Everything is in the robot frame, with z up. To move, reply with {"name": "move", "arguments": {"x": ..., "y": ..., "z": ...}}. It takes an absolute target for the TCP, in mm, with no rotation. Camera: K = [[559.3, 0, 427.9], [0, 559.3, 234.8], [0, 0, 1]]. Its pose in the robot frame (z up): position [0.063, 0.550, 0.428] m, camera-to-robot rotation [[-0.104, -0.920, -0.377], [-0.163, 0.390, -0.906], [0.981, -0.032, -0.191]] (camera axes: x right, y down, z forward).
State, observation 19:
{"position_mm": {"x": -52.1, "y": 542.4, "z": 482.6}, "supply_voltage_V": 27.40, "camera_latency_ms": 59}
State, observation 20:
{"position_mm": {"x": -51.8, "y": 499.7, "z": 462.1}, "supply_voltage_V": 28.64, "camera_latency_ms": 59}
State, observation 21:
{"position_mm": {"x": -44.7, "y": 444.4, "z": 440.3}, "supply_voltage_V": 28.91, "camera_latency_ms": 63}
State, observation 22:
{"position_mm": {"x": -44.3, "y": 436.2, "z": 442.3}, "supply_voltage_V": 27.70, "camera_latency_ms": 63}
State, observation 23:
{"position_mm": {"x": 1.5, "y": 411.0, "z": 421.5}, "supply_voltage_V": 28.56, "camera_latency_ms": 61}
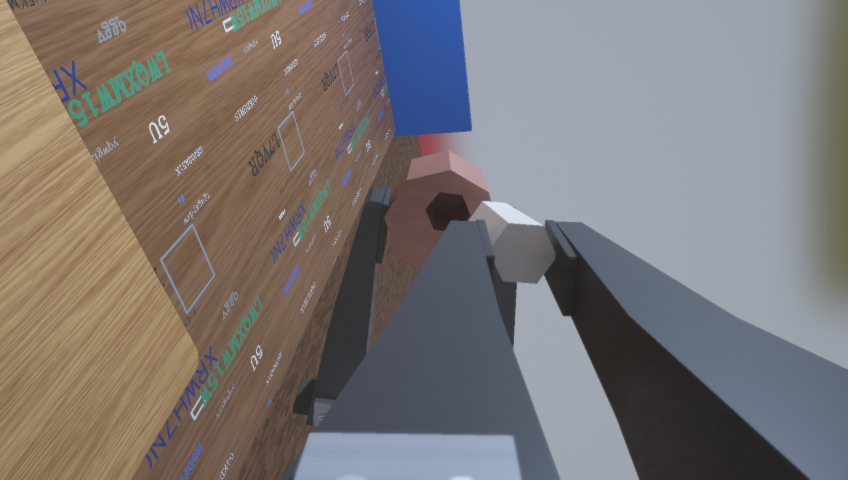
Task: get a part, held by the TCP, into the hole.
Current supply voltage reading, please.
28.56 V
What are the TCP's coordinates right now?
{"x": 1.5, "y": 411.0, "z": 421.5}
